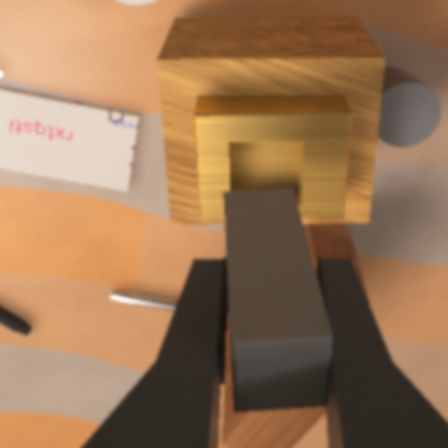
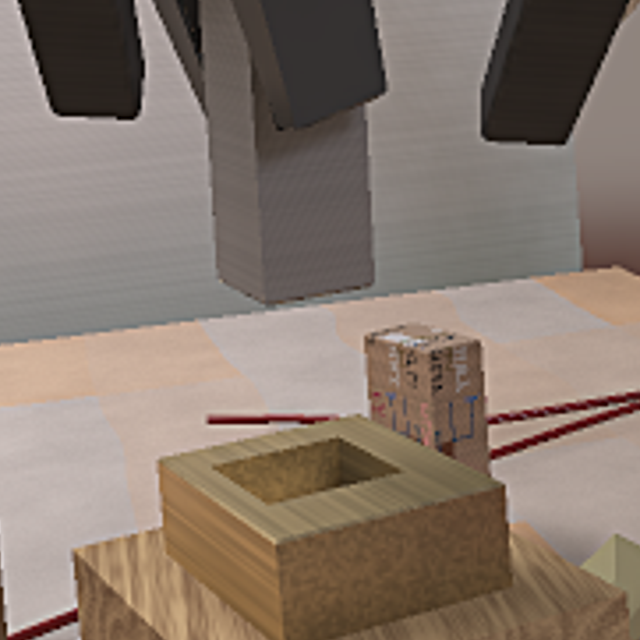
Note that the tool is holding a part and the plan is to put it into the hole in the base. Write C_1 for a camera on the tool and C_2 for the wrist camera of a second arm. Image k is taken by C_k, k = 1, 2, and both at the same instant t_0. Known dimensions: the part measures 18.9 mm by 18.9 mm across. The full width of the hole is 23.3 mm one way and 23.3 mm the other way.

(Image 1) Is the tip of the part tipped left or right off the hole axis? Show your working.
Tip at (258, 218)
50 mm back along its center line: (277, 351)
If it were straight, that would be at (262, 351)
The difference has a component of 15.2 px right
At about 4.95 px/mm, that's 15.2 / 4.95 = 3.1 mm
Its tail end leans asin(3.1 / 50) = 4° that way, so its tip points left
So: Left
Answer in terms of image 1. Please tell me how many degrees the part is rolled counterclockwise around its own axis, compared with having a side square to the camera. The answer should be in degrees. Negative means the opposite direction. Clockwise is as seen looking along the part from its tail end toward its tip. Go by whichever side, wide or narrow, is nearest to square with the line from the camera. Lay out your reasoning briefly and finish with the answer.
Across its tip, its midline runs from (226, 219) to (289, 216)
Square to the camera, that would run from (226, 222) to (289, 213)
So it's rolled about 7° clockwise
So: -7
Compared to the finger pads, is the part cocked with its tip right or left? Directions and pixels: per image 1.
Left
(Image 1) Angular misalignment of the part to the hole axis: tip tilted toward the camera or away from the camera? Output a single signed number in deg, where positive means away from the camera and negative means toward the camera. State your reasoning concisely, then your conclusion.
If it were straight, the part would be seen about 32° from end-on
It's seen about 33° from end-on
Its tail end leans 33 - 32 = 1° away from the camera, so its tip points toward the camera
So: -1
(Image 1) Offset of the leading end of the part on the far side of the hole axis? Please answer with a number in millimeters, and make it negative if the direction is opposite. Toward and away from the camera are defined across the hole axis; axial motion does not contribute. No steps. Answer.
-2.2
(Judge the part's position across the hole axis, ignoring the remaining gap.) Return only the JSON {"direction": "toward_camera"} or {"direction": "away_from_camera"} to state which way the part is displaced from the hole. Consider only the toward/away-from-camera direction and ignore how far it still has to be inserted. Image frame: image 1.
{"direction": "toward_camera"}
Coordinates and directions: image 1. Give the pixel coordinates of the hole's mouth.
(266, 174)
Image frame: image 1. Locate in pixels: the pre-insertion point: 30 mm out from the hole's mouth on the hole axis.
(269, 226)
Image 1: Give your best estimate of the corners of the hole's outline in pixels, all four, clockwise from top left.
(228, 142), (303, 141), (301, 205), (230, 206)
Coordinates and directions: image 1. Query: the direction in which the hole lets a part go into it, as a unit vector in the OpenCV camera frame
[-0.02, -0.46, 0.89]
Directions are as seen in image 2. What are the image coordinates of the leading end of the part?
(295, 285)
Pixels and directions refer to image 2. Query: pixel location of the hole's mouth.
(305, 468)
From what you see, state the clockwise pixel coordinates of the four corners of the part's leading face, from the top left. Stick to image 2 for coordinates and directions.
(223, 282), (320, 265), (369, 287), (267, 306)
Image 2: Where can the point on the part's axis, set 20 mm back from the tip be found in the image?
(287, 161)
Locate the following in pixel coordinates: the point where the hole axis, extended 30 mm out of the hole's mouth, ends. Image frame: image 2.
(290, 282)
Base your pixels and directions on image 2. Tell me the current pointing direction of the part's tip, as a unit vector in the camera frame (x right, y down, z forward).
[0.05, 0.99, 0.15]
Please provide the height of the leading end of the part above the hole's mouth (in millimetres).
28.9 mm
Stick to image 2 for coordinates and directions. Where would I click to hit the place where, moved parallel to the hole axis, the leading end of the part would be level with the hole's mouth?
(309, 461)
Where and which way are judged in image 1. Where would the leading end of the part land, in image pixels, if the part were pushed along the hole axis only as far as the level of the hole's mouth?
(256, 169)
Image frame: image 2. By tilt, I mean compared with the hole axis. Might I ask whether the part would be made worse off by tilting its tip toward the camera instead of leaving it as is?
No
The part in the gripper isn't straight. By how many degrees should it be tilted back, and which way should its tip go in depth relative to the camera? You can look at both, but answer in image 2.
3°, tip toward the camera
